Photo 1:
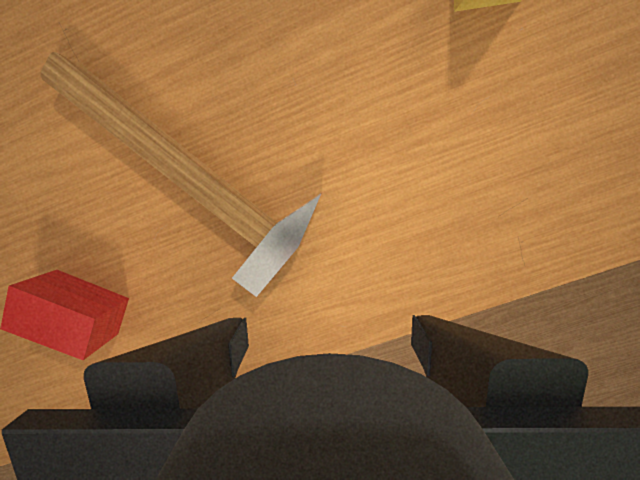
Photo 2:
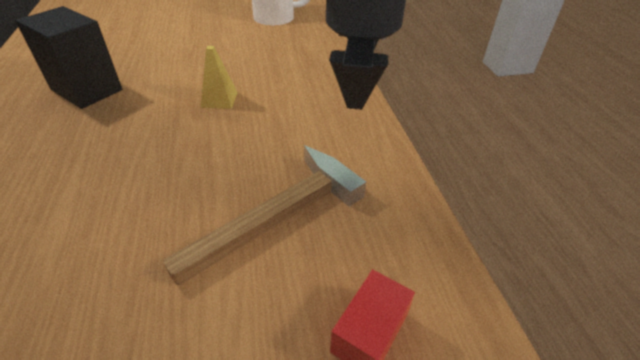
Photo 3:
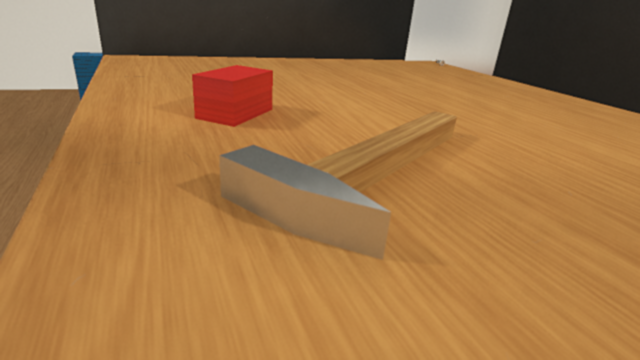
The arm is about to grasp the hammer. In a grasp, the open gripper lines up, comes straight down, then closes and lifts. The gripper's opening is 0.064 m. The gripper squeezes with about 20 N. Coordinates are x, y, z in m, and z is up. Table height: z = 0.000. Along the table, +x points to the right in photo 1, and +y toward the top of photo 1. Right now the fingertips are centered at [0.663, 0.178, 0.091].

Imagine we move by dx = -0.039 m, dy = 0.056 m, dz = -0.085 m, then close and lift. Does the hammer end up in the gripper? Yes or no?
No

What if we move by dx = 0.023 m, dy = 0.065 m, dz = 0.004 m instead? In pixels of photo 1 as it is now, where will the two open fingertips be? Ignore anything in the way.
[301, 159] and [500, 153]

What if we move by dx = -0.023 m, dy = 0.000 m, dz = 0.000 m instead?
[191, 331] and [353, 329]

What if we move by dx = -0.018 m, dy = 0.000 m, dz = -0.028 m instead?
[227, 300] and [357, 298]

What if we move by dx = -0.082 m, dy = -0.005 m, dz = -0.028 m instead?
[100, 309] and [226, 307]
